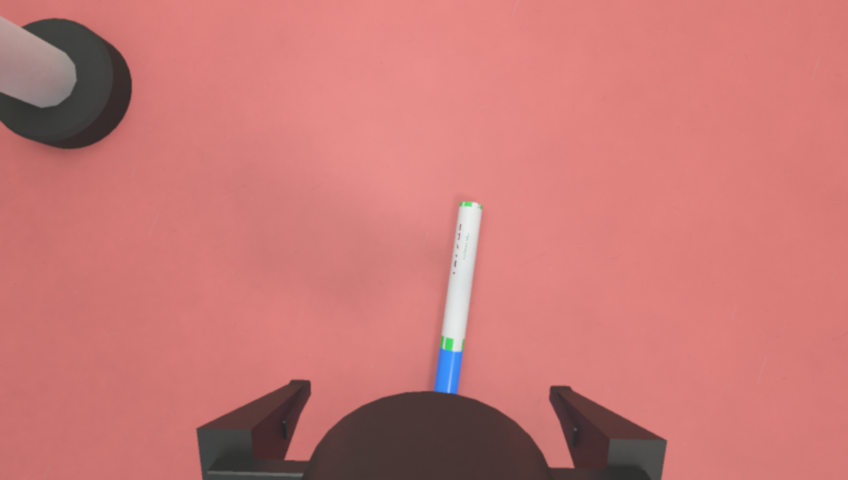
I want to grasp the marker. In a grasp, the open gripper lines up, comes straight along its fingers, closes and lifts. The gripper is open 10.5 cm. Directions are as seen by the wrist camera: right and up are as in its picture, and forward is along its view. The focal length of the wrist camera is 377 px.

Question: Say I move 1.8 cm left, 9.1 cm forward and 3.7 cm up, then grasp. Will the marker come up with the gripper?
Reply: No

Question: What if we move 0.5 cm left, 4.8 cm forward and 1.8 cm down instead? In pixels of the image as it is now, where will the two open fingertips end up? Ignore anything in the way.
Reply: [327, 386] and [512, 391]

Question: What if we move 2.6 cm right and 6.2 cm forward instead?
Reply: [383, 347] and [557, 351]

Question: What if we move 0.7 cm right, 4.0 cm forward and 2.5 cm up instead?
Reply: [345, 313] and [537, 317]

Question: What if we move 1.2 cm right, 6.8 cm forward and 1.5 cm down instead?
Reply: [362, 369] and [531, 373]

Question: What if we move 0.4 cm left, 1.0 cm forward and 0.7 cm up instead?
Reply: [308, 363] and [533, 368]

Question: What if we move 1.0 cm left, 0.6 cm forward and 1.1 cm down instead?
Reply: [294, 406] and [523, 412]

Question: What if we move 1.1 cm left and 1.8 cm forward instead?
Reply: [300, 373] and [515, 378]

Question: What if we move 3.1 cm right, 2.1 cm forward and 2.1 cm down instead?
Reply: [385, 413] and [597, 419]
